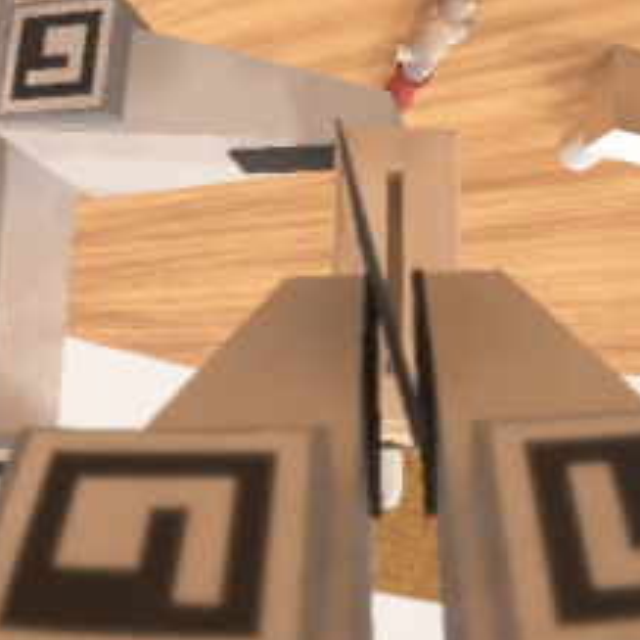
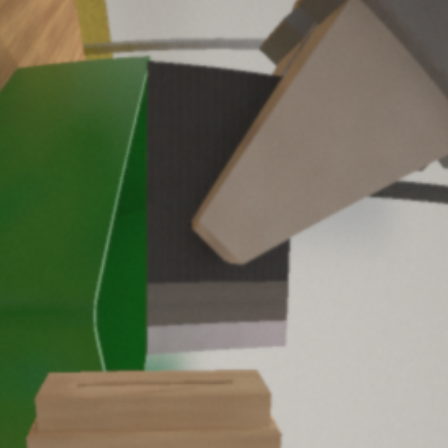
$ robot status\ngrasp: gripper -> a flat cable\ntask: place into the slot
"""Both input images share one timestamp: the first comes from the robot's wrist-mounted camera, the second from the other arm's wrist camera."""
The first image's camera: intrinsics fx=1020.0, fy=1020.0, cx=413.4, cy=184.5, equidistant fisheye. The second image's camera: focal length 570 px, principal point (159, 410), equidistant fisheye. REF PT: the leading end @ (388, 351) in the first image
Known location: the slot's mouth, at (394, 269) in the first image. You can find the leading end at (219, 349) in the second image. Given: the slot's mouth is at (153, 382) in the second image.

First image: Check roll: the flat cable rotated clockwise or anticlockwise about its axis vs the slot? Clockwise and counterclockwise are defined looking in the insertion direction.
anticlockwise
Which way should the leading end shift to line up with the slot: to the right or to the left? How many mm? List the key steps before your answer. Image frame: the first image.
Leading end at (388, 351), slot at (394, 269)
Gap along the axis ≈ 5.0 mm
Pushed straight in, it lands at (390, 357)
Its miss has a component of 3.7 px to the left
Scale that way ≈ 9.16 px/mm
Offset = 3.7 / 9.16 = 0.4 mm
=> right, 0.4 mm
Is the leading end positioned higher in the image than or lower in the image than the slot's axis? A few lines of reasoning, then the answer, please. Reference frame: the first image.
Leading end at (388, 351), slot at (394, 269)
Gap along the axis ≈ 5.0 mm
Pushed straight in, it lands at (390, 357)
Its miss has a component of 87.9 px toward the bottom of the picture
Scale that way ≈ 9.0 px/mm
Offset = 87.9 / 9.0 = 9.8 mm
=> lower
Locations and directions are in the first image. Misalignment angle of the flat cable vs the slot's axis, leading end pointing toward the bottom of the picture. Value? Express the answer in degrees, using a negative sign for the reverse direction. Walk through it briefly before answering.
Leading end at (388, 351)
30 mm back along its center line: (382, 302)
If it were straight, that would be at (370, 296)
The difference has a component of 6.4 px toward the bottom of the picture
At about 13.15 px/mm, that's 6.4 / 13.15 = 0.5 mm
Its back end leans asin(0.5 / 30) = 1° that way, so its leading end points toward the top of the picture
=> -1
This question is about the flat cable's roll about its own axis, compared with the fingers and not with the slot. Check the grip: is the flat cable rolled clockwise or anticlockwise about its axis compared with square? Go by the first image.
anticlockwise
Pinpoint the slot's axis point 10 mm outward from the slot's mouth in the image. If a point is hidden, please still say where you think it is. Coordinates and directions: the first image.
(390, 248)
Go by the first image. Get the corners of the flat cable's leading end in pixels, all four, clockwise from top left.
(359, 256), (363, 255), (417, 447), (413, 449)
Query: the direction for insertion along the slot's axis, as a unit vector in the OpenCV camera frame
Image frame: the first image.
[0.02, 0.30, 0.95]
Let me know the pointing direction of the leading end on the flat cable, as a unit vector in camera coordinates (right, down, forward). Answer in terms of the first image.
[-0.01, 0.28, 0.96]
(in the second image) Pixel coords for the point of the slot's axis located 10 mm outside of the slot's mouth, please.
(152, 316)
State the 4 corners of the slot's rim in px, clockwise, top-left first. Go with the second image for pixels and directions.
(76, 382), (229, 379), (231, 383), (75, 385)
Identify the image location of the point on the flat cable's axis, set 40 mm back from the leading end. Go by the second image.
(223, 75)
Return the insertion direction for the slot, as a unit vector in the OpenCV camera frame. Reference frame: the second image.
[0.01, 0.93, 0.36]
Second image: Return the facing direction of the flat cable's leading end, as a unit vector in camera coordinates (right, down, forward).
[0.00, 0.94, 0.33]
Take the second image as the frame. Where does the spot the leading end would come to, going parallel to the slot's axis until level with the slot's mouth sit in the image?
(218, 382)
